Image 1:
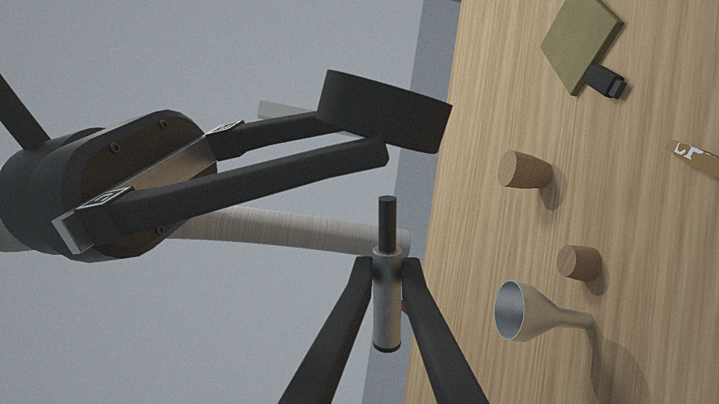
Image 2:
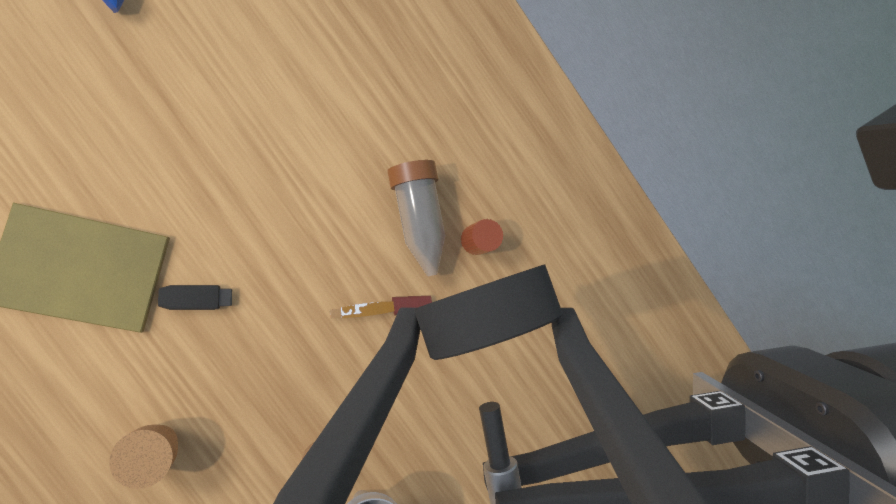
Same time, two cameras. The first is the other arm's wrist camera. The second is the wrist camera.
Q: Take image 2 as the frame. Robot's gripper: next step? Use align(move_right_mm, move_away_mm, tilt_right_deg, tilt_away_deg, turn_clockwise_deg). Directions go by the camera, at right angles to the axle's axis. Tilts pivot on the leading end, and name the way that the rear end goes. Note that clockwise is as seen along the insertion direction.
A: align(-7.3, 3.4, 9, -15, 0)
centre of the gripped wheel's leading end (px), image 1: (376, 135)
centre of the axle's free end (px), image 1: (387, 198)
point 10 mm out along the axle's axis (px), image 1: (387, 175)
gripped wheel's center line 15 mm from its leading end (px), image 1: (387, 98)
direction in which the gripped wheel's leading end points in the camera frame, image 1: [-0.27, 0.94, 0.23]
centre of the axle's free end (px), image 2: (489, 406)
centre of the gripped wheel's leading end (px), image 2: (496, 336)
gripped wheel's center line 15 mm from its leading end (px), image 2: (483, 297)
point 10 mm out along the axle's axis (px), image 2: (484, 382)
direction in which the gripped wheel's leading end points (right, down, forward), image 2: [0.32, 0.94, -0.08]
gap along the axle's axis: 28.2 mm
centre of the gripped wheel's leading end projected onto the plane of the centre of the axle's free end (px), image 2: (509, 407)
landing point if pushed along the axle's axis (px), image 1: (376, 203)
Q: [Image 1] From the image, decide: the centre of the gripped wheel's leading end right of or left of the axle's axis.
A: left
